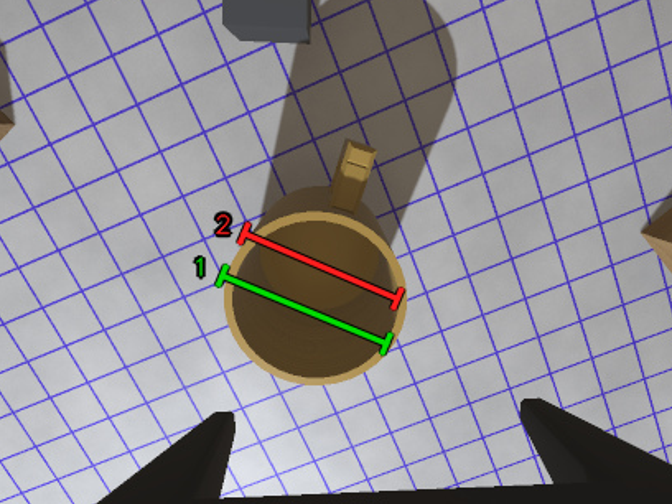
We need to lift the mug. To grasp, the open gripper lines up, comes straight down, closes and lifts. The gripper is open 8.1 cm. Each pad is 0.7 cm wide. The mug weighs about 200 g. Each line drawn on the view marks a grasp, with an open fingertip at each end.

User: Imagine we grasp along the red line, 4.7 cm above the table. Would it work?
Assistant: Yes
